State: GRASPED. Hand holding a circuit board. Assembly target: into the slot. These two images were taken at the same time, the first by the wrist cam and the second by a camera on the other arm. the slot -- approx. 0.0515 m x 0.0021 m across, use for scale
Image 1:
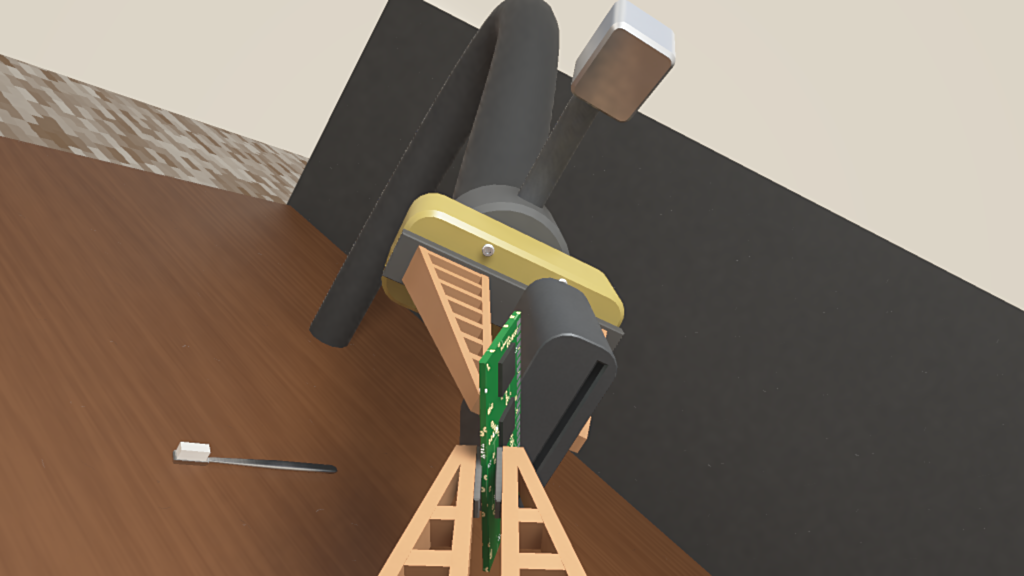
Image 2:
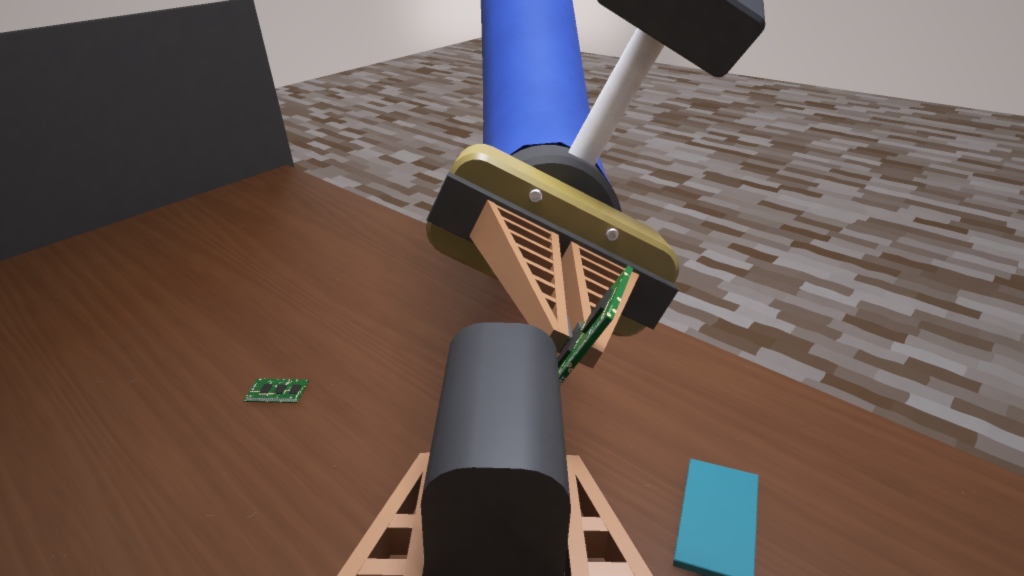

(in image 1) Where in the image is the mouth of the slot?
(553, 439)

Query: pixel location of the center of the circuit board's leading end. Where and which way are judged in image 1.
(517, 404)

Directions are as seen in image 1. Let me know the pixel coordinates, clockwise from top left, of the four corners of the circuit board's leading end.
(514, 313), (520, 313), (520, 488), (514, 487)

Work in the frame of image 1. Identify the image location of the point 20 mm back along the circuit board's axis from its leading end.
(497, 446)

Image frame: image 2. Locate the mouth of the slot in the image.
(475, 435)

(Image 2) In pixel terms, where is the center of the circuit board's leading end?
(546, 397)

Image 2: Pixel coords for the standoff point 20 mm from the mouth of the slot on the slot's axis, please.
(481, 381)

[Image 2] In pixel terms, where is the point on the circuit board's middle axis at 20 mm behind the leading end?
(567, 355)

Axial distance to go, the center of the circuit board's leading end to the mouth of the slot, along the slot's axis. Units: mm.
4.4 mm

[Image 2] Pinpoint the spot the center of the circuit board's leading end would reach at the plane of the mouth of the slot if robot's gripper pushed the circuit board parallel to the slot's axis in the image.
(547, 409)

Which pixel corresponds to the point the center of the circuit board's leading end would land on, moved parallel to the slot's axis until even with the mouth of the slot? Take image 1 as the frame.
(516, 395)

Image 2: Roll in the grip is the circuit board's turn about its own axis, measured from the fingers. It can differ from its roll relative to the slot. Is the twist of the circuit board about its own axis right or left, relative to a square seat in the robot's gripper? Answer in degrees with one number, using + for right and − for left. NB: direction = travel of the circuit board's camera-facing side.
3

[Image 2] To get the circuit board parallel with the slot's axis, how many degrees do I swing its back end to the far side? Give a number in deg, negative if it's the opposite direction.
-5

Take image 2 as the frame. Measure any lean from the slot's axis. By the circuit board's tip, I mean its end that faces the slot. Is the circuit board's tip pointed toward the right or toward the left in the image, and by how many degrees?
Toward the left, 18°

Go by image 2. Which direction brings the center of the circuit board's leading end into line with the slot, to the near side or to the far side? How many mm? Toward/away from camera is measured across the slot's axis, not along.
7.8 mm to the far side

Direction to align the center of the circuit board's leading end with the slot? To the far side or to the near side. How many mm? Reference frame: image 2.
7.8 mm to the far side

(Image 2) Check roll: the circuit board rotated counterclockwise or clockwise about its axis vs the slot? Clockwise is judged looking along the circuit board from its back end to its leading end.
counterclockwise

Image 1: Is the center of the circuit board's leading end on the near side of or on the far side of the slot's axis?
near side

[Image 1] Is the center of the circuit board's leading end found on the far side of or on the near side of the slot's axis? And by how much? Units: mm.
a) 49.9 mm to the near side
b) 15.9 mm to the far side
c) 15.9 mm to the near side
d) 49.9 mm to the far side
c
